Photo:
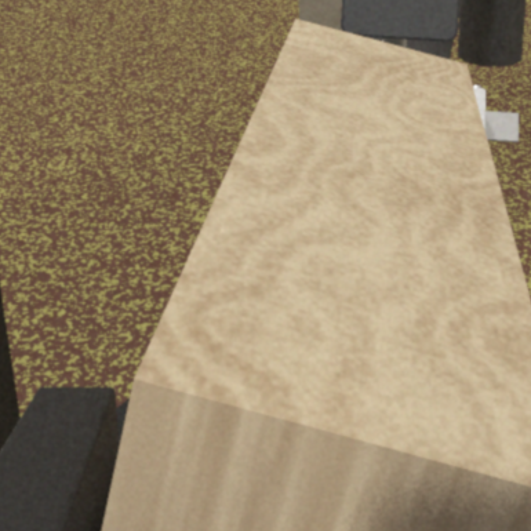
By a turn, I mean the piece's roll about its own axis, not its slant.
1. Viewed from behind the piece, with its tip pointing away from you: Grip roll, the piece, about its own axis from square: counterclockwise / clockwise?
clockwise
